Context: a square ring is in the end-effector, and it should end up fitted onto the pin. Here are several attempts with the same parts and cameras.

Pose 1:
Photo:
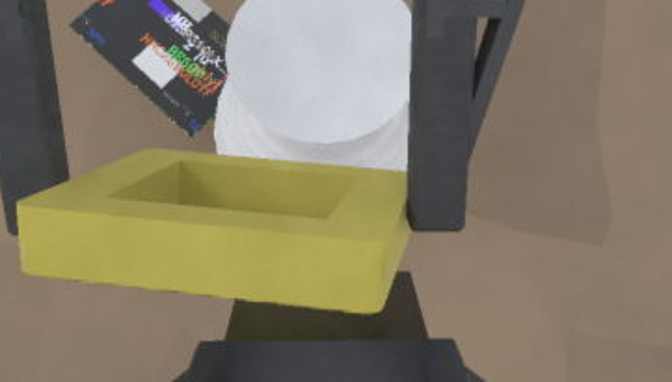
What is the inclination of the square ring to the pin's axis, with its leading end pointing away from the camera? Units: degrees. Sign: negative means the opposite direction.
-2
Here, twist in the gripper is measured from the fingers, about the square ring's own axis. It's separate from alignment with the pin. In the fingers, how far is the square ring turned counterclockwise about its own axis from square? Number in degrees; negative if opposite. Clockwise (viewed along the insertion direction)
-10
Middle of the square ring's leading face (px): (242, 246)

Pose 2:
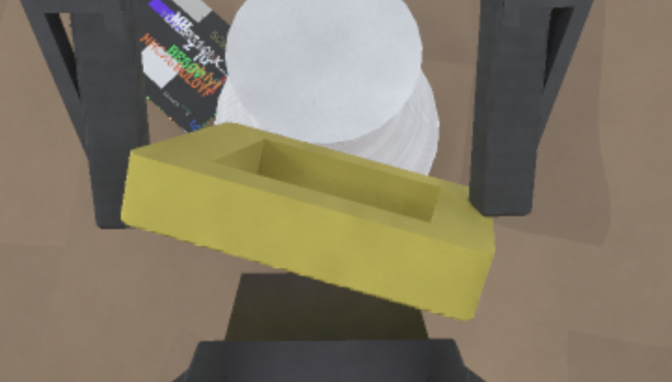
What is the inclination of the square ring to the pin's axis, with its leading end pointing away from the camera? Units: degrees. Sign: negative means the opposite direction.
-3
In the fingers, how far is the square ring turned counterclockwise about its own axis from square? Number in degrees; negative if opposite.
-15
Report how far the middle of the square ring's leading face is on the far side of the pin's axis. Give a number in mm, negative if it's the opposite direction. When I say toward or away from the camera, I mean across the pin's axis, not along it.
2.0
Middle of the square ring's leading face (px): (323, 234)

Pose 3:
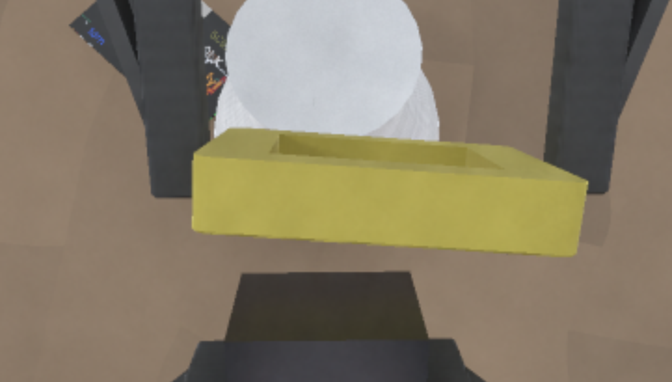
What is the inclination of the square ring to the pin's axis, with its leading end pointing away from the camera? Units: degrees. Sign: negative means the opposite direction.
-6
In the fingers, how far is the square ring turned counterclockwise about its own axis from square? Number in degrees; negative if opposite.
0
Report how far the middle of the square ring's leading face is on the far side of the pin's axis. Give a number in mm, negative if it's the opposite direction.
-0.6
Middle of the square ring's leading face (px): (374, 213)

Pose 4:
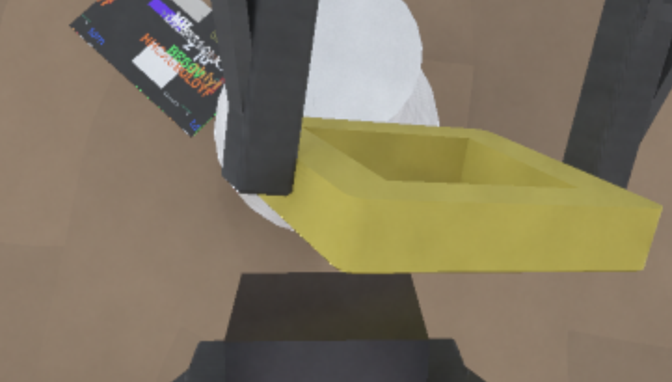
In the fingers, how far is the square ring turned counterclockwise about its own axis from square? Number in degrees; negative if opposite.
0
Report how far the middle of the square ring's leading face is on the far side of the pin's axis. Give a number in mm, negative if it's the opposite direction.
2.5
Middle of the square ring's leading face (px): (422, 216)

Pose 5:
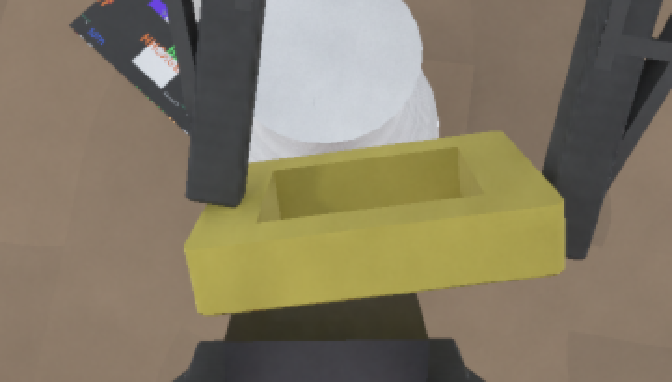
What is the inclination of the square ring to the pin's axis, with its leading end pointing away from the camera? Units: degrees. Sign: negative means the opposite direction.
0
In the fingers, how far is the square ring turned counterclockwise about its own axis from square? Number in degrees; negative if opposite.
0
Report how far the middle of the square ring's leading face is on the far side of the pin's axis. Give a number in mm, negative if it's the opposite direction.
1.2
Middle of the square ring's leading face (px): (373, 240)
